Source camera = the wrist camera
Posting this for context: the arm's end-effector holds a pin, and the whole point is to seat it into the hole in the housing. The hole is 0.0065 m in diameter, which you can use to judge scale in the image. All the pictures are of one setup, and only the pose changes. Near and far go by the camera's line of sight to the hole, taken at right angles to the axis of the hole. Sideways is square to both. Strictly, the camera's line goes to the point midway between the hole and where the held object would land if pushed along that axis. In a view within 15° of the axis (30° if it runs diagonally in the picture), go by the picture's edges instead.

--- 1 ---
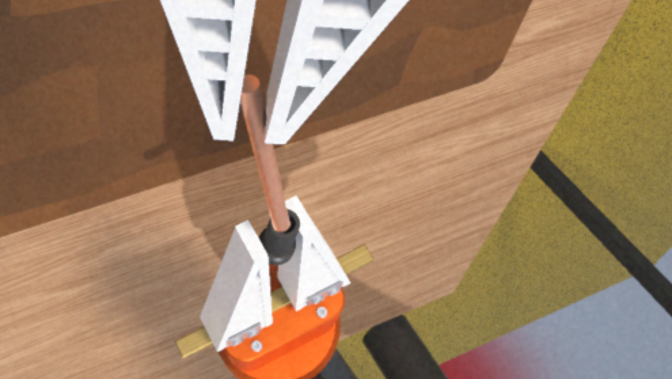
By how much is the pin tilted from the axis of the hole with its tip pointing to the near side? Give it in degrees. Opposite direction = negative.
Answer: 2

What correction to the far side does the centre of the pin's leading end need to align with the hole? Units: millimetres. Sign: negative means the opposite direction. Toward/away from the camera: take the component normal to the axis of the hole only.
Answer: 4.5

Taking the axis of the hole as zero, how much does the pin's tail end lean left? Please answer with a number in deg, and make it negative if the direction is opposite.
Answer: 15

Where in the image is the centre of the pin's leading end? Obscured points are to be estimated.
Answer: (281, 224)

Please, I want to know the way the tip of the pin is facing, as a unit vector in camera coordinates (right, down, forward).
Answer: [0.21, 0.50, 0.84]

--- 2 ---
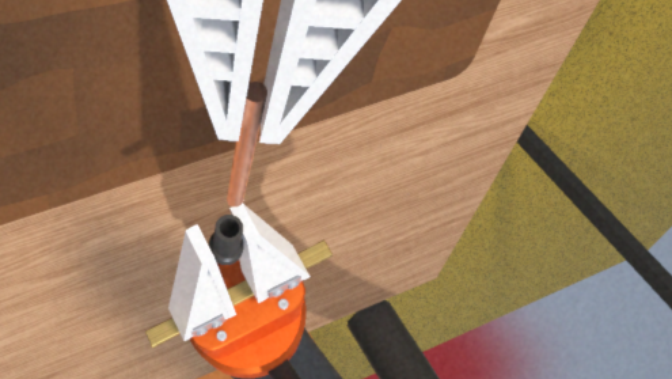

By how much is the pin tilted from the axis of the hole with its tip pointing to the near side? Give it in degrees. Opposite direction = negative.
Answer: 0

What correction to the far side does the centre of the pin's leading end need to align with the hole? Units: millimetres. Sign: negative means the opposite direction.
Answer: 0.0

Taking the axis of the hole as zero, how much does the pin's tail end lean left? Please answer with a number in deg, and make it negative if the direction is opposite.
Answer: 0

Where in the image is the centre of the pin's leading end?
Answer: (235, 199)

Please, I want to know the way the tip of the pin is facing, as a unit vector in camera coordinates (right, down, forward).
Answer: [-0.02, 0.37, 0.93]

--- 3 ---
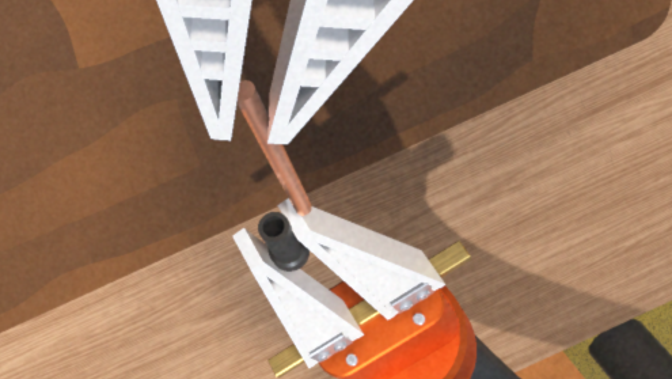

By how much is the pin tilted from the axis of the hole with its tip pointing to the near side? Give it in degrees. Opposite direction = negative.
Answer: 0

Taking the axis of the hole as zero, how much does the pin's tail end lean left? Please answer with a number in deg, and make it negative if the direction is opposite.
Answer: 0

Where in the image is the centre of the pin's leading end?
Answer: (303, 207)

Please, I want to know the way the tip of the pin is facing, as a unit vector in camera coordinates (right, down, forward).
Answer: [0.32, 0.41, 0.85]

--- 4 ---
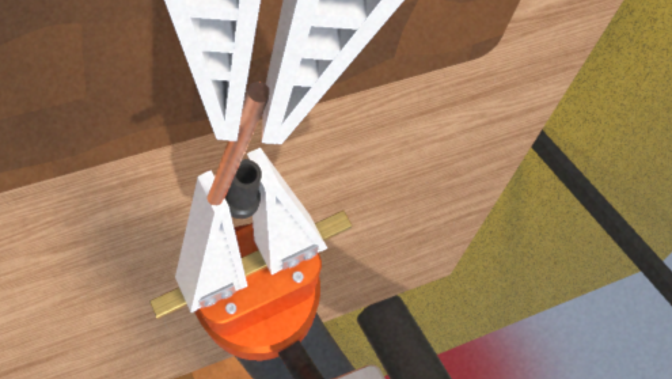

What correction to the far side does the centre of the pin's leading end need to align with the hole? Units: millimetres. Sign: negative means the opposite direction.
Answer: 9.3

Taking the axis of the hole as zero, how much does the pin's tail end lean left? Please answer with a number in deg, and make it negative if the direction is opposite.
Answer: -6

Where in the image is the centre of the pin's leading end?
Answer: (215, 198)

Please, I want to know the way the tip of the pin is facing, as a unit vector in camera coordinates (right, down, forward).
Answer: [-0.12, 0.36, 0.92]

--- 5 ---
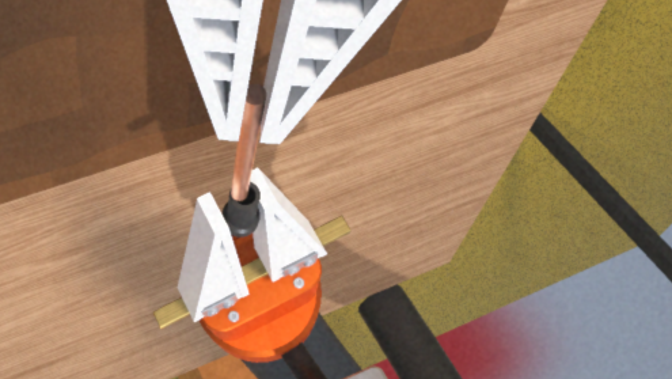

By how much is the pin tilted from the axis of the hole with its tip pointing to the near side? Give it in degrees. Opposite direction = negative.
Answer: -2

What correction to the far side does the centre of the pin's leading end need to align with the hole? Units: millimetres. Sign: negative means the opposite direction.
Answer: 1.4

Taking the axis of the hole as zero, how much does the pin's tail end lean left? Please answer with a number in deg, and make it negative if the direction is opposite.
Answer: 1

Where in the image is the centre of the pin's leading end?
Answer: (239, 192)

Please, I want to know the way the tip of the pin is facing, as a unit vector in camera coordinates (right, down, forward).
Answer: [0.01, 0.33, 0.94]

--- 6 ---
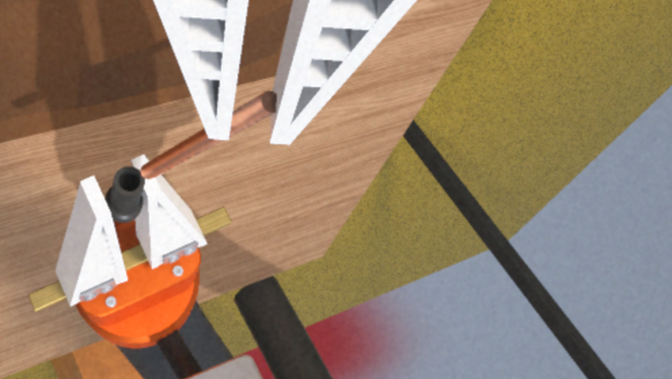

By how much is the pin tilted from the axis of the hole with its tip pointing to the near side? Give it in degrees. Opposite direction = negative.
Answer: -1

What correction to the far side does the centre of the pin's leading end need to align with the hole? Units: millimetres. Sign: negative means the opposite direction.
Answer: -1.2

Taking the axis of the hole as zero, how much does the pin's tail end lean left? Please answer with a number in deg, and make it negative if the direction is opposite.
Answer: -18

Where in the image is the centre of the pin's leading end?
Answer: (148, 171)

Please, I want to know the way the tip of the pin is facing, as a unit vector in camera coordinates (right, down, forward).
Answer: [-0.46, 0.21, 0.86]

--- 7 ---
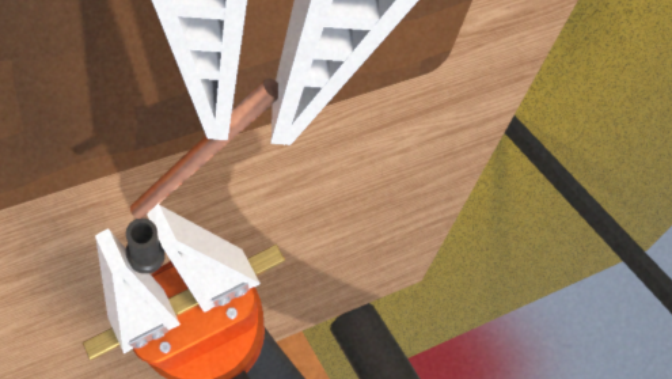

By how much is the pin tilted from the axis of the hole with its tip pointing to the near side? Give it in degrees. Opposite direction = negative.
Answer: 2

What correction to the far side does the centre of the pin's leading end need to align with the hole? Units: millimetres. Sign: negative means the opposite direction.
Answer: -3.0

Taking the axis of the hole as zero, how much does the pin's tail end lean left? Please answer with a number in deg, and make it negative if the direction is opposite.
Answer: -30

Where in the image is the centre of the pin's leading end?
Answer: (137, 210)

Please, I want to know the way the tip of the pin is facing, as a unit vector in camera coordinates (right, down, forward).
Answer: [-0.51, 0.43, 0.75]

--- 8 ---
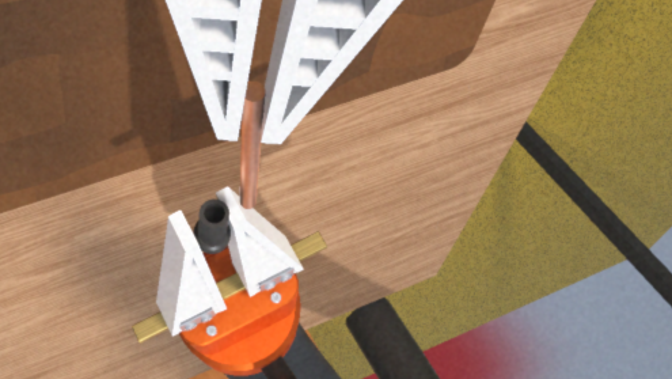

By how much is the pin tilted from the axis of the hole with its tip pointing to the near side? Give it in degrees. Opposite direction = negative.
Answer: 0

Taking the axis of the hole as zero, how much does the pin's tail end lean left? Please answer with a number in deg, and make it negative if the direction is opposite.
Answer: 4

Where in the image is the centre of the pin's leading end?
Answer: (248, 201)

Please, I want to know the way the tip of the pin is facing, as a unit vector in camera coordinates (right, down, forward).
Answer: [0.05, 0.38, 0.92]
